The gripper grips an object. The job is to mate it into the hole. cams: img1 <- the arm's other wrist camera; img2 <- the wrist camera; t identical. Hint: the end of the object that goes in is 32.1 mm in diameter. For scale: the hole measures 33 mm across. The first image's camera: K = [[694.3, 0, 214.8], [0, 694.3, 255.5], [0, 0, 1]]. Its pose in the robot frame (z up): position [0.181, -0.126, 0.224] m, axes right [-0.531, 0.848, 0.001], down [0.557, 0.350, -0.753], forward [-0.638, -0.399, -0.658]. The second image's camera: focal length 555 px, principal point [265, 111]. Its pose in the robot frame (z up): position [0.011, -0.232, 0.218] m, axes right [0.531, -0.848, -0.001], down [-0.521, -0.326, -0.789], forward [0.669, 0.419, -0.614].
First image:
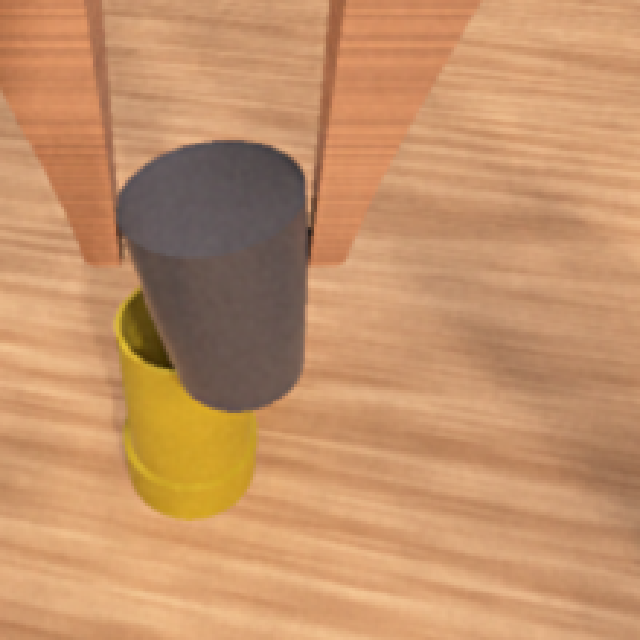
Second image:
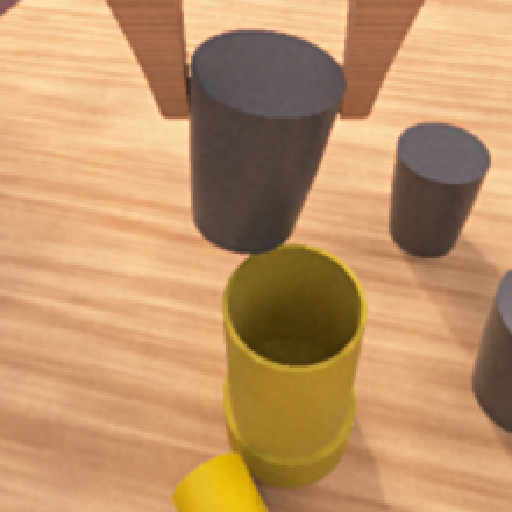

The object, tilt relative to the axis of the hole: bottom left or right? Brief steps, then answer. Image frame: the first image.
Bottom at [240, 359]
30 mm back along its center line: [221, 257]
If it were straight, that would be at [244, 255]
The difference has a component of 22.4 px left
At about 5.25 px/mm, that's 22.4 / 5.25 = 4.3 mm
Its top leans asin(4.3 / 30) = 8° that way, so its bottom points right
Answer: right
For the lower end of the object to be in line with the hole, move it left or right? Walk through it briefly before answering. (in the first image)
Bottom at [240, 359], hole at [186, 320]
Gap along the axis ≈ 9.5 mm
Pushed straight in, it lands at [239, 386]
Its miss has a component of 52.7 px right
Scale that way ≈ 4.18 px/mm
Offset = 52.7 / 4.18 = 12.6 mm
Answer: left
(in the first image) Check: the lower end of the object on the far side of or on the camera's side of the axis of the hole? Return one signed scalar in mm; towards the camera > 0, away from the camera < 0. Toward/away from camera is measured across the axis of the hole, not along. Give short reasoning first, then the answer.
The first image: bottom at [240, 359], hole at [186, 320]
The second image: bottom at [244, 211], hole at [294, 301]
Let g be the gap along the axis, d the offset away from the first image's camera, and s the offset to the right in the first image
s ≈ 12.6 mm
In the first image it looks -9.0 mm out along the axis: 0.69 g + 0.72 d - 0.04 s = -9.0
In the second image it looks 21.5 mm out along the axis: 0.55 g - 0.83 d - 0.08 s = 21.5
Solving: g = 9.4 mm, d = -20.9 mm
Answer: 20.9
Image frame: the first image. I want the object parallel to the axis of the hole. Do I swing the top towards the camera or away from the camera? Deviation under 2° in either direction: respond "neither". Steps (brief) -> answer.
Bottom at [240, 359]
30 mm back along its center line: [221, 257]
If it were straight, that would be at [244, 255]
The difference has a component of 0.7 px towards the camera
At about 3.46 px/mm, that's 0.7 / 3.46 = 0.2 mm
Its top leans asin(0.2 / 30) = 0° that way
Answer: neither
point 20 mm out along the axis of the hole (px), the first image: [184, 260]
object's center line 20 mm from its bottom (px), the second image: [254, 155]
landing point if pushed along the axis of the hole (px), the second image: [245, 234]
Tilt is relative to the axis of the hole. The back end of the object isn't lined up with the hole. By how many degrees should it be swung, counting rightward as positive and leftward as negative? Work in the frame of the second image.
-8°
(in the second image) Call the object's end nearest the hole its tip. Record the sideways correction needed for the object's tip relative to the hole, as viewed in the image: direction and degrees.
Right, 8°
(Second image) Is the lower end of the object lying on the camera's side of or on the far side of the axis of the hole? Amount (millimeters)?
20.6 mm to the far side
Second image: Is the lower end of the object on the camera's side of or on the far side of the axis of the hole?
far side
